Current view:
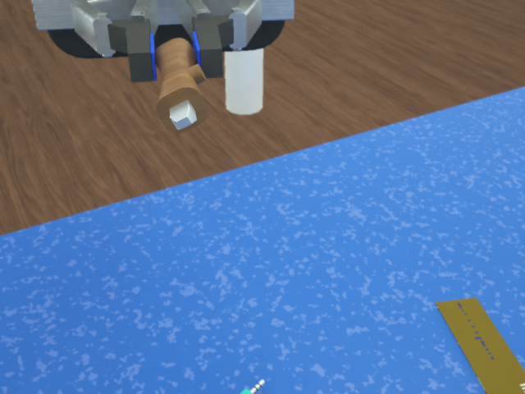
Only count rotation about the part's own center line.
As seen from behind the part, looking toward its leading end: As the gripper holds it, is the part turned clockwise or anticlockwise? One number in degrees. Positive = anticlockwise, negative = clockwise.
-25
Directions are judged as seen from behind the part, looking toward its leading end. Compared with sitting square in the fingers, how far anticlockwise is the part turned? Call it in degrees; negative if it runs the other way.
-25
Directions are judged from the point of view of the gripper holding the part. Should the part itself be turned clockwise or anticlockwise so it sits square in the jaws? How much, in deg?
Anticlockwise, 25°
